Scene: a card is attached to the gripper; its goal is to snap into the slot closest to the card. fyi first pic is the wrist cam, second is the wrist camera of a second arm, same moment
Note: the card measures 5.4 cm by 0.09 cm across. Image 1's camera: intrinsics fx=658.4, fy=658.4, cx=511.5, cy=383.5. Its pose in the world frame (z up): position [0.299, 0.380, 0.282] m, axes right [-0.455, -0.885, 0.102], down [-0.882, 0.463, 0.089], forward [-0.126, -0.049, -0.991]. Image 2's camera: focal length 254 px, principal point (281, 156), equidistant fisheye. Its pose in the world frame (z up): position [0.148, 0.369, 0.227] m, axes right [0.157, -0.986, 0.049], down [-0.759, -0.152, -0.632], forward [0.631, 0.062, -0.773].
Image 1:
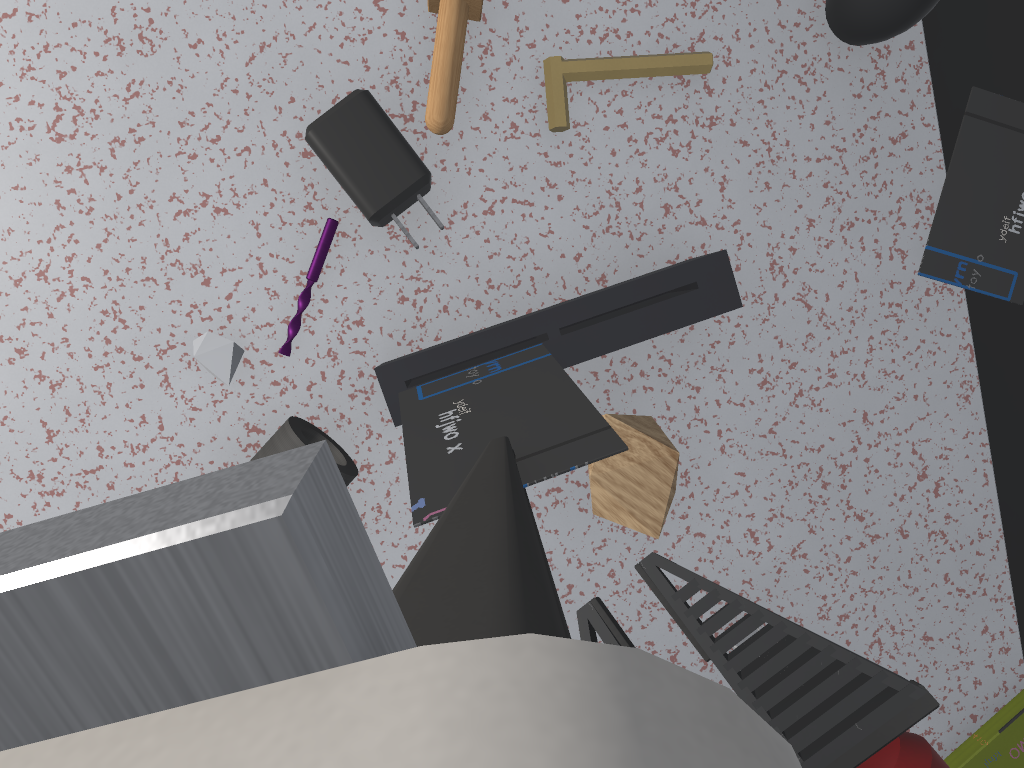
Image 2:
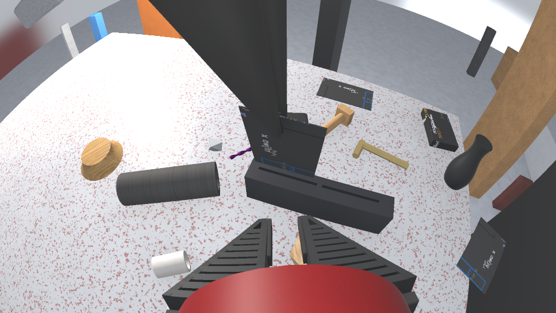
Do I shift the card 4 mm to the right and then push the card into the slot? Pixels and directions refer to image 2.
Not yet. Tilt the card's tail end 3 degrees to the right and 16 degrees further from the camera, pivoting on its leading end. Then make that move, and guide it straight in.
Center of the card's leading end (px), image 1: (471, 368)
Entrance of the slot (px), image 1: (477, 360)
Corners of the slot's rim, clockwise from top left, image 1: (404, 381), (546, 332), (549, 339), (407, 388)
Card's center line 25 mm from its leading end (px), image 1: (482, 394)
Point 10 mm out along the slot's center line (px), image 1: (478, 361)
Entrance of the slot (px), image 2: (287, 176)
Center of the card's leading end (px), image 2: (284, 169)
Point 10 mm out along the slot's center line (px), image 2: (288, 169)
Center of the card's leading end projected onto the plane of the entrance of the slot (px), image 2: (283, 176)
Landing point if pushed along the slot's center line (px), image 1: (469, 366)
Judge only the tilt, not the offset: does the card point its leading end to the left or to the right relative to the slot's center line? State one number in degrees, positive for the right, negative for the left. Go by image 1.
-6
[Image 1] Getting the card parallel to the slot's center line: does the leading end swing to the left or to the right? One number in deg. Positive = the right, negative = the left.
+6
